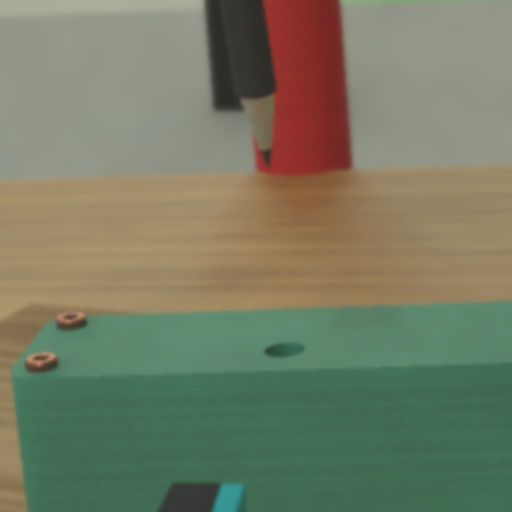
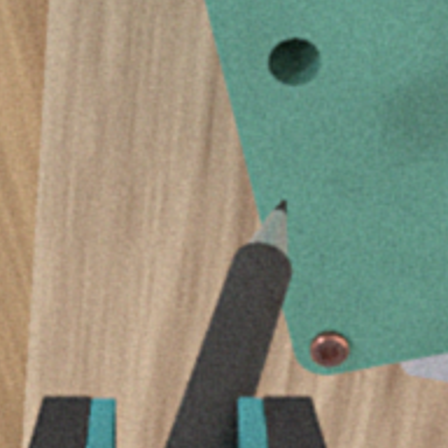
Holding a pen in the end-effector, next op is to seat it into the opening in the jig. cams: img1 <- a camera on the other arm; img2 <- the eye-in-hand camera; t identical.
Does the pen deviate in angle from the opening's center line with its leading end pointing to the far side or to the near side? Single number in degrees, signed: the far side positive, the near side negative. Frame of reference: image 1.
12

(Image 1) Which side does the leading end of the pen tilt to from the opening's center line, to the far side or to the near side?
far side

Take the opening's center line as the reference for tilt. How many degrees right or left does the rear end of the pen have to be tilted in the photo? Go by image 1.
4° right.

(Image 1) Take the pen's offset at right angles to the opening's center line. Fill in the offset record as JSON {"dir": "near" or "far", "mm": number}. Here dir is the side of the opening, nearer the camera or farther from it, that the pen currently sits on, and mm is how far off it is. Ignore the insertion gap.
{"dir": "near", "mm": 4}
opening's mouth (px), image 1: (284, 349)
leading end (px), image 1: (268, 165)
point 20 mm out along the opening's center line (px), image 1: (276, 244)
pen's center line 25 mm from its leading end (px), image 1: (247, 34)
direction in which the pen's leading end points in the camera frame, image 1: [0.09, 0.88, 0.46]
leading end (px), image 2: (283, 201)
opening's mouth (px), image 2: (294, 62)
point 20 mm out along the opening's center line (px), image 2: (303, 132)
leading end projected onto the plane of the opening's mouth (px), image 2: (270, 68)
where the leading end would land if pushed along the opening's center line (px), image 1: (282, 356)
